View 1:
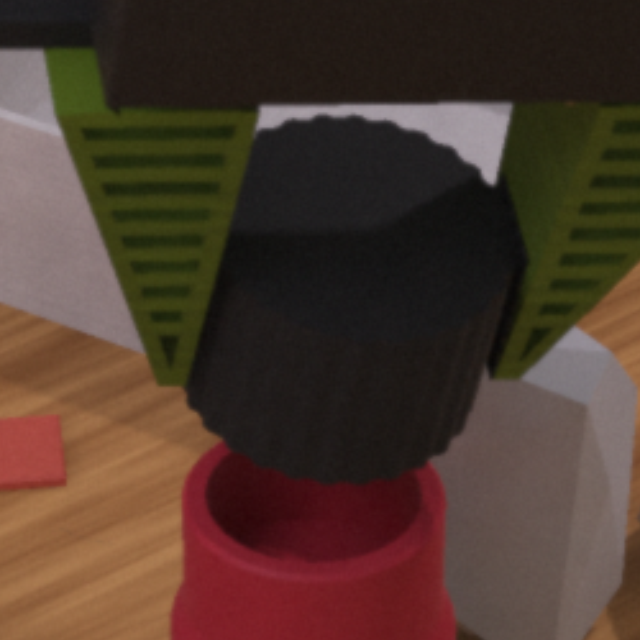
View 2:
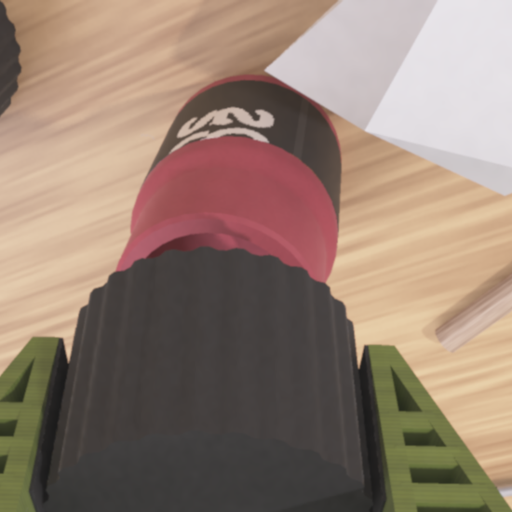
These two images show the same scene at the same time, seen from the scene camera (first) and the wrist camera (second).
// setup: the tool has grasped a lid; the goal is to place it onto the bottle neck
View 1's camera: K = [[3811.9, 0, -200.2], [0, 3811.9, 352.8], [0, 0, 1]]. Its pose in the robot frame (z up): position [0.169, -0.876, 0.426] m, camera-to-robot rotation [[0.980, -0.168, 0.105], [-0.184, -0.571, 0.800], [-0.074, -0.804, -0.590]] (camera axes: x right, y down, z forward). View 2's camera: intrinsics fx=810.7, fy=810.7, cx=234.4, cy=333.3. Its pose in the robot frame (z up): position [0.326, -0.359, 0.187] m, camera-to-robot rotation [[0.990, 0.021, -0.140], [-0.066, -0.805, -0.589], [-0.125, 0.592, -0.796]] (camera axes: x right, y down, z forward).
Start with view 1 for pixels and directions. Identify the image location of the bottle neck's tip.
(313, 493)

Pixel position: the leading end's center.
(323, 368)

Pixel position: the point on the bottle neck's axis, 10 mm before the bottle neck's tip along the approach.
(313, 441)

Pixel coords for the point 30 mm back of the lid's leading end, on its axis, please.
(358, 230)

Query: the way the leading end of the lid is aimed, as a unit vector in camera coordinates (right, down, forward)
[-0.06, 0.66, 0.75]

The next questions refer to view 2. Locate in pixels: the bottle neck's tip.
(215, 309)

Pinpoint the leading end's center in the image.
(215, 347)

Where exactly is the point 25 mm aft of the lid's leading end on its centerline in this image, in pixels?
(210, 483)

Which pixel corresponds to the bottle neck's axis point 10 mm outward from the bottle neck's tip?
(207, 341)

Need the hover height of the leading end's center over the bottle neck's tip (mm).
18.8 mm

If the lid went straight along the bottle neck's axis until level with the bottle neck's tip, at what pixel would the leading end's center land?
(230, 284)

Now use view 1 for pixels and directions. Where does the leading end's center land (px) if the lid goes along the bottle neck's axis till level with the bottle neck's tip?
(322, 468)

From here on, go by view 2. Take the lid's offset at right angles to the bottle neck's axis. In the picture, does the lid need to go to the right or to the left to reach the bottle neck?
It needs to go to the left.

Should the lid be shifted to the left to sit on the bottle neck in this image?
Yes

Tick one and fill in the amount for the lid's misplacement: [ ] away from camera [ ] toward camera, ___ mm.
Toward camera, 6.2 mm

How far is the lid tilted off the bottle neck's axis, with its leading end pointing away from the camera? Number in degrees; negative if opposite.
-11

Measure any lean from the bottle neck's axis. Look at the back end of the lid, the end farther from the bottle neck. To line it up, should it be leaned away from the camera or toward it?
Toward it

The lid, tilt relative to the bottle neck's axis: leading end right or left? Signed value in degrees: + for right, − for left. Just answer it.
-9

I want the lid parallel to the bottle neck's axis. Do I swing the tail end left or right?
left
